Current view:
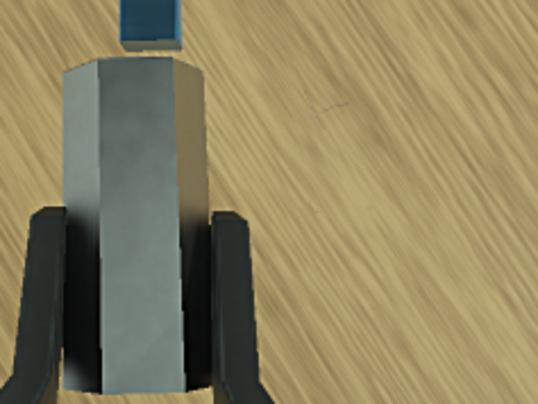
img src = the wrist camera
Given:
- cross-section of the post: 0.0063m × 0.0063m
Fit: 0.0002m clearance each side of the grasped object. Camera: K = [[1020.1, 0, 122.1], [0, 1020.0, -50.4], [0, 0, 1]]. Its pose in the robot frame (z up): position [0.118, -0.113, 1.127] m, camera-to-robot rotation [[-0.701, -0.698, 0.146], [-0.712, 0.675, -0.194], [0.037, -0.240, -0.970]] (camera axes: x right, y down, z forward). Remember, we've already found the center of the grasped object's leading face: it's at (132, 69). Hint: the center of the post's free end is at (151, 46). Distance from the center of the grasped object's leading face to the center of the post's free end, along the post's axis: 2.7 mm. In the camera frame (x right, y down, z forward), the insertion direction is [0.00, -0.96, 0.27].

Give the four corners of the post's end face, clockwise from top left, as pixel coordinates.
(118, 41), (179, 39), (183, 50), (125, 52)
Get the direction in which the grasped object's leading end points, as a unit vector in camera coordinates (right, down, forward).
[-0.02, -0.95, 0.32]
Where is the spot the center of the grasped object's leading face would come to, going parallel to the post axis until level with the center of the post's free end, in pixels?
(132, 44)
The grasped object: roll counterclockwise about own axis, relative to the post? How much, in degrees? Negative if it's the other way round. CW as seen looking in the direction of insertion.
-8.9
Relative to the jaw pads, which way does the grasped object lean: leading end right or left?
Left
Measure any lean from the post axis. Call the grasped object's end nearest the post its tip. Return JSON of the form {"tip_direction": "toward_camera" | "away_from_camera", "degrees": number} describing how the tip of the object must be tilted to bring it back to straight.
{"tip_direction": "toward_camera", "degrees": 2.6}
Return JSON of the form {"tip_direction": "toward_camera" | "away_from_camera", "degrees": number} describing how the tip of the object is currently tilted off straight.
{"tip_direction": "away_from_camera", "degrees": 2.6}
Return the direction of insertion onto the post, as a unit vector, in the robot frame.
[0.71, -0.70, -0.04]
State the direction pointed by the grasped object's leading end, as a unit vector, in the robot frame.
[0.72, -0.69, -0.08]
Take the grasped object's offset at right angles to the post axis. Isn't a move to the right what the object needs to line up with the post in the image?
Yes
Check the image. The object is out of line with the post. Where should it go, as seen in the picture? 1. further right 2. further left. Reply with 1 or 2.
1
